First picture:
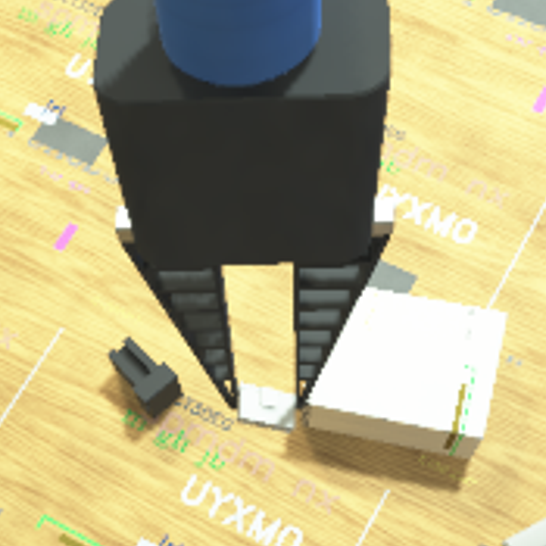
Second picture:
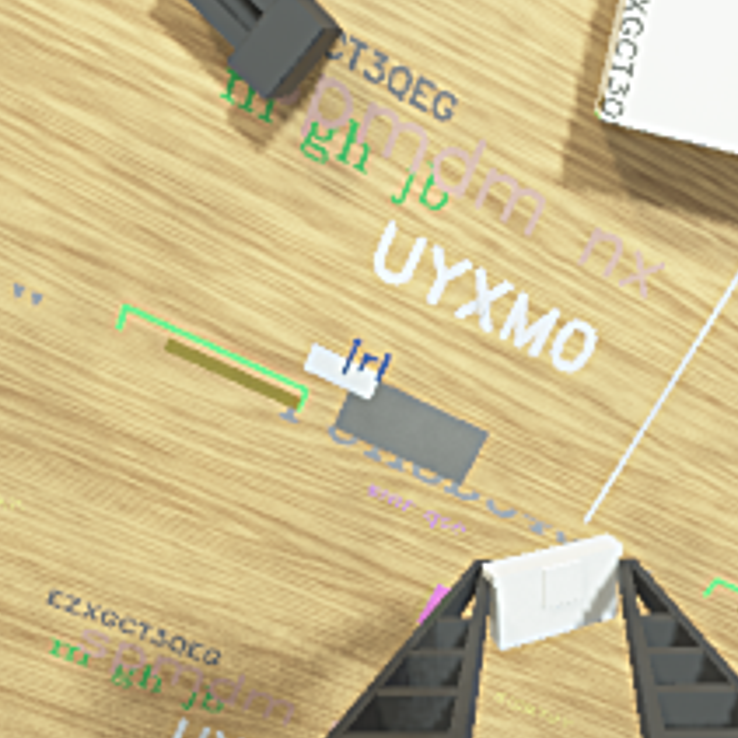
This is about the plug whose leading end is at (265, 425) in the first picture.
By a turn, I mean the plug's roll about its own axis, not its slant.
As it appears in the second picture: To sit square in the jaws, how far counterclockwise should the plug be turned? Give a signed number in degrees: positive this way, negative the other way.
-26
